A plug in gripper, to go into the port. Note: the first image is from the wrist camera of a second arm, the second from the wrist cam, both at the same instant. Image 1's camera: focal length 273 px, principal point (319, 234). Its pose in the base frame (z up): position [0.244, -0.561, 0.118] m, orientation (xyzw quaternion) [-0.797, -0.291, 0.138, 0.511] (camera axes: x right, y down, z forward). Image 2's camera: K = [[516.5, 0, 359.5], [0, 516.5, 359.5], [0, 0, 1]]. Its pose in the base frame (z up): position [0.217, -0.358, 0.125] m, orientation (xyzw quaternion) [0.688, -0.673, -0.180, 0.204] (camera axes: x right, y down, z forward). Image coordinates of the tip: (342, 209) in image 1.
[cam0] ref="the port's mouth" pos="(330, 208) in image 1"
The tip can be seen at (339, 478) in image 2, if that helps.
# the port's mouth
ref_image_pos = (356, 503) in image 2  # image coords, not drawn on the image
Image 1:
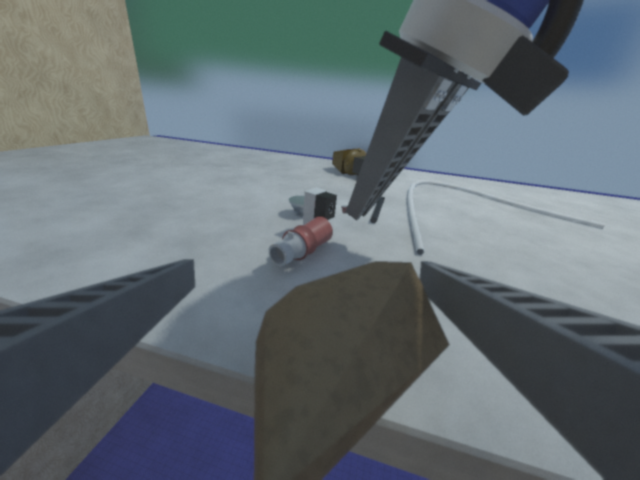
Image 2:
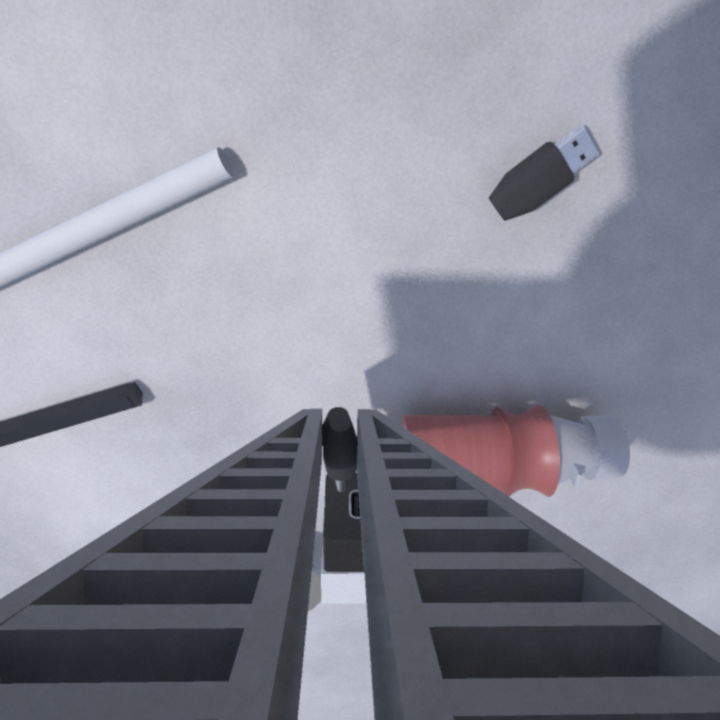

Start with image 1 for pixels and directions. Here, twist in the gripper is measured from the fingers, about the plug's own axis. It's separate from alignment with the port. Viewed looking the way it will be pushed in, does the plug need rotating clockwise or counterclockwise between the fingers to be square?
clockwise
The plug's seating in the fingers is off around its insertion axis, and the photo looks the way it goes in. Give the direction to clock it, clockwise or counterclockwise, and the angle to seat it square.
clockwise, 14°
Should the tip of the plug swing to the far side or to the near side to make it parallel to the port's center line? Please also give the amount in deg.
near side, 5 deg
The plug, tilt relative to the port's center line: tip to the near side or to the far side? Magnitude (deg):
far side, 5 deg
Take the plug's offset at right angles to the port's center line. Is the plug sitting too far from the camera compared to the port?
Yes
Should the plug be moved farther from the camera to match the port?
No
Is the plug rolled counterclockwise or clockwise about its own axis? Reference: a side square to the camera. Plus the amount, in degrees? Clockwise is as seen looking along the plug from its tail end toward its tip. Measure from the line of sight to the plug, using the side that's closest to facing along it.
Hard to tell from this view: somewhere between 8 deg counterclockwise and 58 deg counterclockwise. A closer look or another angle would help.
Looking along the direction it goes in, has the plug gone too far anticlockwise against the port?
Yes
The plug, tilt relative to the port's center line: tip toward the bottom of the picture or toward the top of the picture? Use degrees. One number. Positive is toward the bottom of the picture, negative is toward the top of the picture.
13
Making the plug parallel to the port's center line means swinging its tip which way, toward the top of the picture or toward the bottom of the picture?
up
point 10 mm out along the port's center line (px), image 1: (340, 211)
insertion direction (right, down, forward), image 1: [-0.79, -0.32, 0.52]
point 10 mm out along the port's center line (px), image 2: (357, 475)
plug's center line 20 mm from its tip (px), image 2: (339, 430)
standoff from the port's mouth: 9.4 mm
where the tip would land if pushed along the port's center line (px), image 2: (339, 504)
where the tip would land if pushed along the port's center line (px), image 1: (333, 206)
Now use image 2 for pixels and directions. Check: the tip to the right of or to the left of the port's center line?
left
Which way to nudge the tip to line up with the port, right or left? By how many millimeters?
right, 4.5 mm
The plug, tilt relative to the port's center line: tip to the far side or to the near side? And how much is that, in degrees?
far side, 14 deg
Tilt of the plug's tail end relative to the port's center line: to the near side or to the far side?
near side
